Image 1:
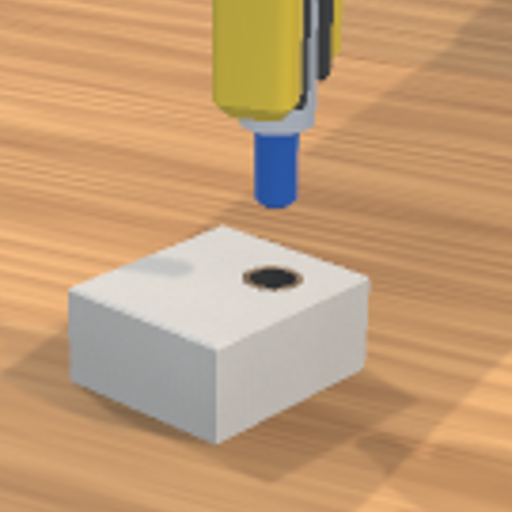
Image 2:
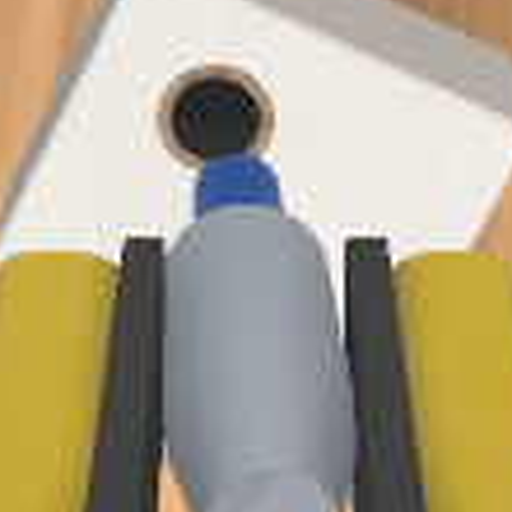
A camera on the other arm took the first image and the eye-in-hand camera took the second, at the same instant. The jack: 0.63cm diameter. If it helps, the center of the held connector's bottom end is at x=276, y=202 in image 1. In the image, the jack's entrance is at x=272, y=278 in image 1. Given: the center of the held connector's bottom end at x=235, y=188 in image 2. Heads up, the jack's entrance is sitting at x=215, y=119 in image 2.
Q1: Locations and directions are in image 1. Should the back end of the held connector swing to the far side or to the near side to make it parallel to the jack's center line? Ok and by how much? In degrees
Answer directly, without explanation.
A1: Far side, 3 degrees
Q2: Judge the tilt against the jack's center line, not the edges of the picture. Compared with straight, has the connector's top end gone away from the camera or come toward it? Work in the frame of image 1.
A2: Toward
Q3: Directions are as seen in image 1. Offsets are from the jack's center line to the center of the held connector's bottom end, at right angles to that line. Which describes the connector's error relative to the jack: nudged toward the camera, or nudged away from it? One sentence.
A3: It's nudged toward the camera.
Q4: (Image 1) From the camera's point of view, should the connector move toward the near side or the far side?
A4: Toward the far side.
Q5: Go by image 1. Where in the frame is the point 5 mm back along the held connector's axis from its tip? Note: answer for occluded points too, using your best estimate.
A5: x=276, y=165
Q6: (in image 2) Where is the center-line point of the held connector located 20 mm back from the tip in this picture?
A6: x=255, y=372
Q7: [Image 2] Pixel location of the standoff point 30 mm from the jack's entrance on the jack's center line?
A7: x=202, y=371
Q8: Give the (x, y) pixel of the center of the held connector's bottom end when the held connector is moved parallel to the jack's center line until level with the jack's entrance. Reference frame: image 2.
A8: x=237, y=111
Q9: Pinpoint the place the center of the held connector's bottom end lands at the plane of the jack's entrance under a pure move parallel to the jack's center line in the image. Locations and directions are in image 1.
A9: x=273, y=283
